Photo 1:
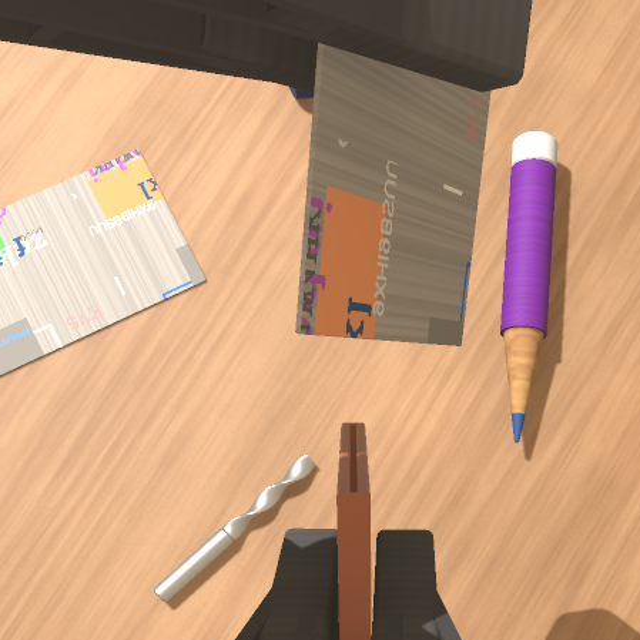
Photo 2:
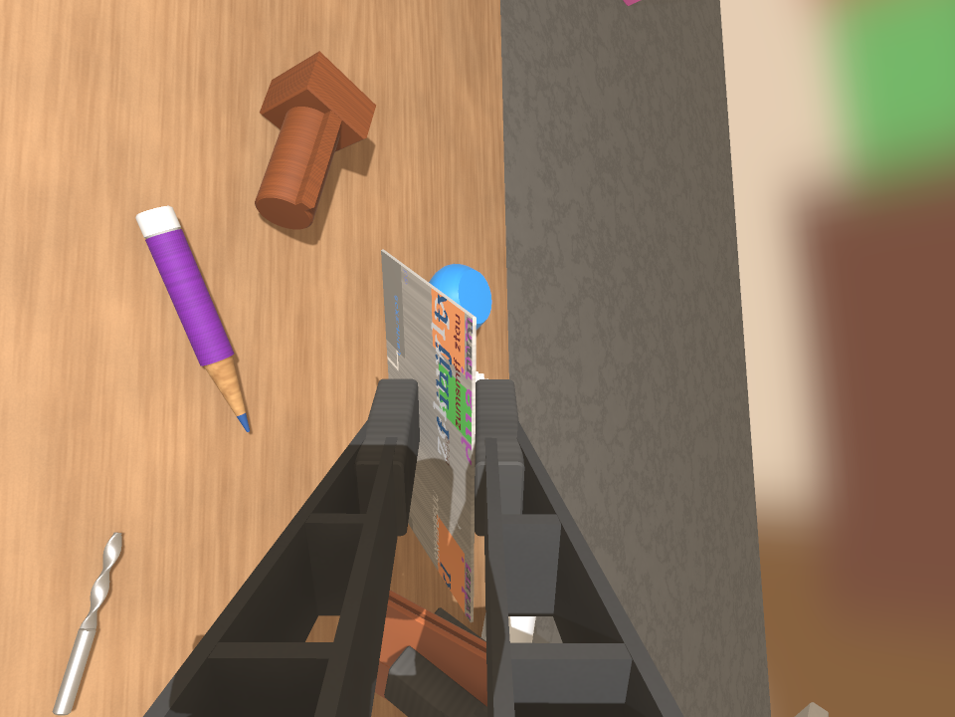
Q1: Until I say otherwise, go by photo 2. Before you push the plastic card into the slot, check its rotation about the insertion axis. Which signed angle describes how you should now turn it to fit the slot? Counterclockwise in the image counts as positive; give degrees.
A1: +32°

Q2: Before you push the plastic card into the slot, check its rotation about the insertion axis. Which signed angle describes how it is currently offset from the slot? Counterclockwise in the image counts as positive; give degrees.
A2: -32°

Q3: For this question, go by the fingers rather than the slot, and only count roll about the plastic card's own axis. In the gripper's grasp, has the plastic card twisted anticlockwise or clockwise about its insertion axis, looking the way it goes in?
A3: Anticlockwise

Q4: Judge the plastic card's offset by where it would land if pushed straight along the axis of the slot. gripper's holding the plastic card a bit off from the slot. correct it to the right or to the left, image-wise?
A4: to the left

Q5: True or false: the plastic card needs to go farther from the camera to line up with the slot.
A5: False

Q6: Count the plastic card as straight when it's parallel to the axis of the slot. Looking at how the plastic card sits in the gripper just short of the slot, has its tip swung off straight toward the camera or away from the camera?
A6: Its tip has swung 7° toward the camera.
